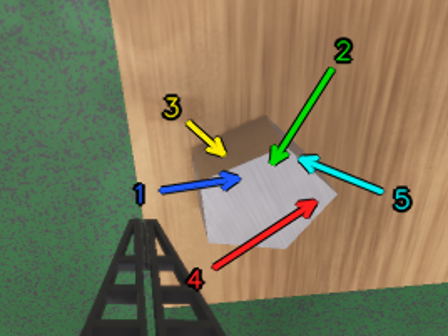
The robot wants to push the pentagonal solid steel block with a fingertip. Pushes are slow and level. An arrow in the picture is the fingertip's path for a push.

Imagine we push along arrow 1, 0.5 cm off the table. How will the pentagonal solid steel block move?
It slides along with almost no turn.
